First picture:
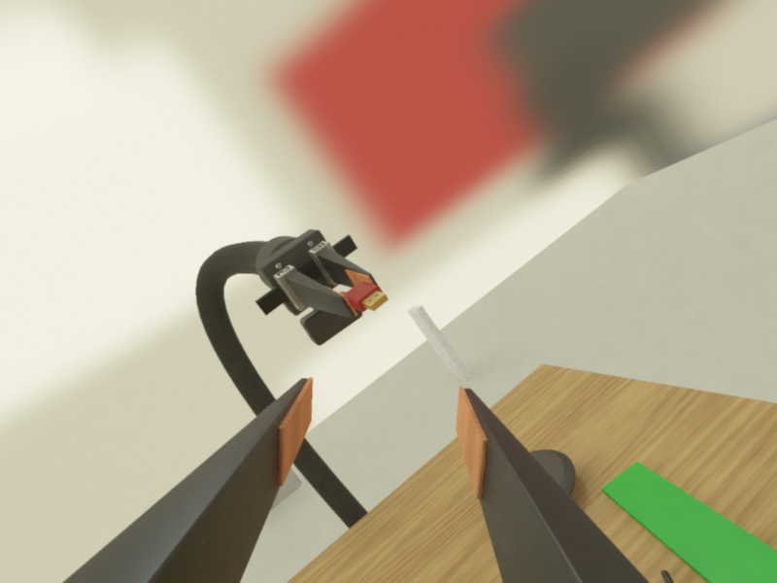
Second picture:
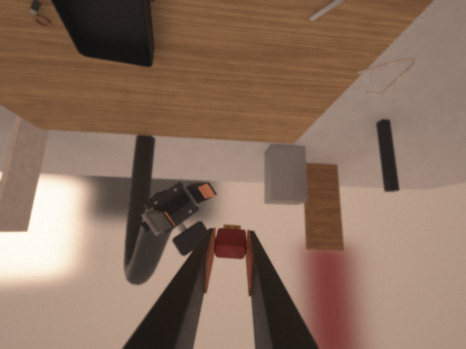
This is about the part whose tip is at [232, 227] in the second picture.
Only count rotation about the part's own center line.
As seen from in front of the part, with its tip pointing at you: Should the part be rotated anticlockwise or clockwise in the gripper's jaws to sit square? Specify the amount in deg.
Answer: 0°
